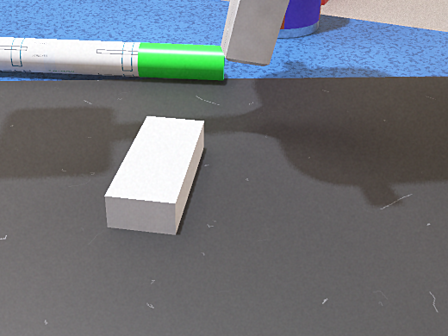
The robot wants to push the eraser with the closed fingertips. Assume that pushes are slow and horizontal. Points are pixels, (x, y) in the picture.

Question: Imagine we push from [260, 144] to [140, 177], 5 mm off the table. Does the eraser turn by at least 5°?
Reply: Yes.
